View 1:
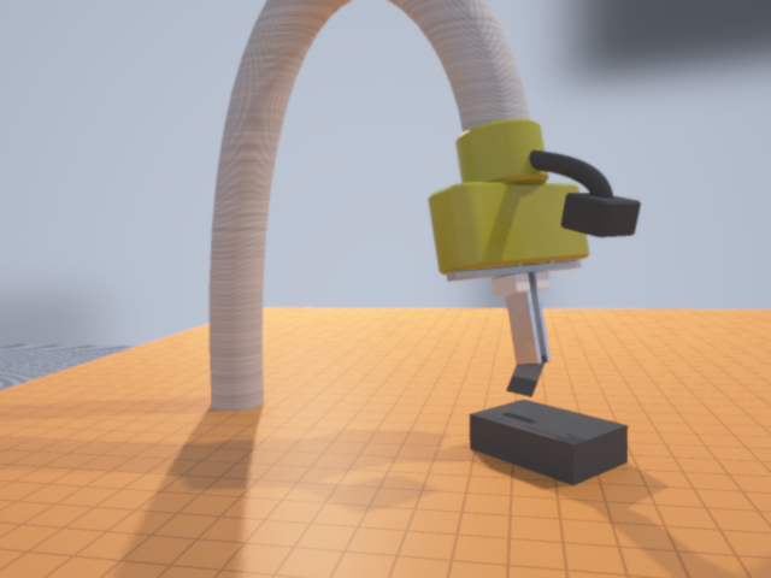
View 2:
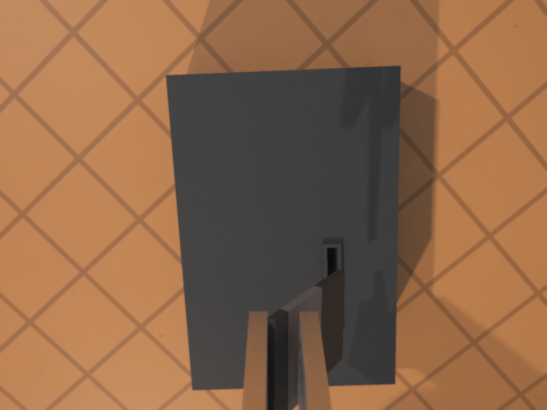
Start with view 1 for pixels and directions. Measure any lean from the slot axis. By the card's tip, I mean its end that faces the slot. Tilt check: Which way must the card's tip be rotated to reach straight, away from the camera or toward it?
The tip must be rotated 26.0° away from the camera.
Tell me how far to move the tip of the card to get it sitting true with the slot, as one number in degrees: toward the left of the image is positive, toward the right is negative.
-21.0°
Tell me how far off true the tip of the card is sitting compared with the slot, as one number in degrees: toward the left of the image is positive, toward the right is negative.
21.0°
